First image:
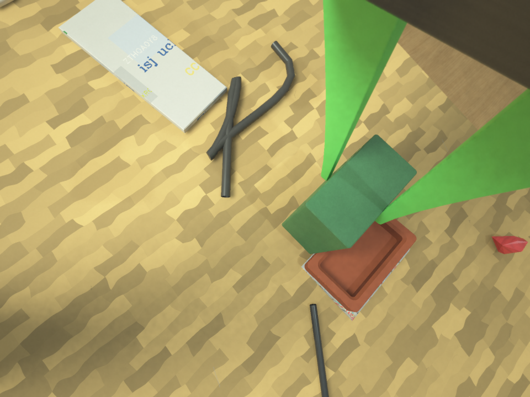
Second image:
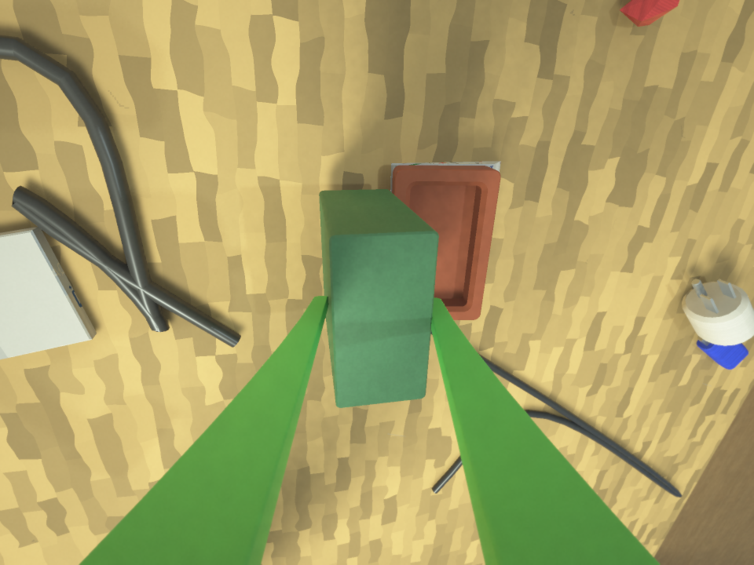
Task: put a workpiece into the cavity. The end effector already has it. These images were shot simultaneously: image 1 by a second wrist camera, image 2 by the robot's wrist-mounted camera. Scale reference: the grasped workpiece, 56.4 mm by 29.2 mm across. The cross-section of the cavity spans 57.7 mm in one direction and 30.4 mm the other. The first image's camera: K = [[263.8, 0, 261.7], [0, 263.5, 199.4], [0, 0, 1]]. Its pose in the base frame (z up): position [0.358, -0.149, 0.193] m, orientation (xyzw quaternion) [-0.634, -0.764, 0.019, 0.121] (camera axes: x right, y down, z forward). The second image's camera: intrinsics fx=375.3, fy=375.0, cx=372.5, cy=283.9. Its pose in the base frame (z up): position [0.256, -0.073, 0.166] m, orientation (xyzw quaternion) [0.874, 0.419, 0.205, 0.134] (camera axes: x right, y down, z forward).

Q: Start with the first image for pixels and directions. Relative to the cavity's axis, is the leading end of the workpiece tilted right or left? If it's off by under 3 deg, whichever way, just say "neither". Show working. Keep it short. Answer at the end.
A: Leading end at (322, 212)
50 mm back along its center line: (352, 194)
If it were straight, that would be at (342, 185)
The difference has a component of 9.6 px right
At about 1.85 px/mm, that's 9.6 / 1.85 = 5.2 mm
Its rear end leans asin(5.2 / 50) = 6° that way, so its leading end points left
Answer: left
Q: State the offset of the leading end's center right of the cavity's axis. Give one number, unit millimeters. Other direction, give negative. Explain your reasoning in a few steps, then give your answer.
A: Leading end at (322, 212), cavity at (363, 251)
Gap along the axis ≈ 3.2 mm
Pushed straight in, it lands at (321, 213)
Its miss has a component of 38.1 px left
Scale that way ≈ 1.4 px/mm
Offset = 38.1 / 1.4 = 27.2 mm
Answer: -27.2
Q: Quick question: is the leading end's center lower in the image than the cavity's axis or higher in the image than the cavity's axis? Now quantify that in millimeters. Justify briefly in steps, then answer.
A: Leading end at (322, 212), cavity at (363, 251)
Gap along the axis ≈ 3.2 mm
Pushed straight in, it lands at (321, 213)
Its miss has a component of 37.4 px up in the image
Scale that way ≈ 1.38 px/mm
Offset = 37.4 / 1.38 = 27.1 mm
Answer: 27.1 mm higher
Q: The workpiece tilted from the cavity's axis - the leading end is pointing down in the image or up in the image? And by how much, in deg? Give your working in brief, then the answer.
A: Leading end at (322, 212)
50 mm back along its center line: (352, 194)
If it were straight, that would be at (342, 185)
The difference has a component of 8.3 px down in the image
At about 1.73 px/mm, that's 8.3 / 1.73 = 4.8 mm
Its rear end leans asin(4.8 / 50) = 6° that way, so its leading end points up in the image
Answer: 6 deg up
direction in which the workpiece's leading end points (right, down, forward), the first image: [-0.11, 0.24, 0.96]
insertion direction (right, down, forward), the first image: [-0.01, 0.34, 0.94]
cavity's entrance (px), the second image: (441, 251)
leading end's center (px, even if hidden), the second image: (355, 254)
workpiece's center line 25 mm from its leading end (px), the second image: (364, 277)
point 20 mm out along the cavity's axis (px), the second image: (451, 268)
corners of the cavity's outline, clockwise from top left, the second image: (411, 186), (483, 186), (467, 308), (404, 308)
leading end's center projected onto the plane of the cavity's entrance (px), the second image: (355, 252)
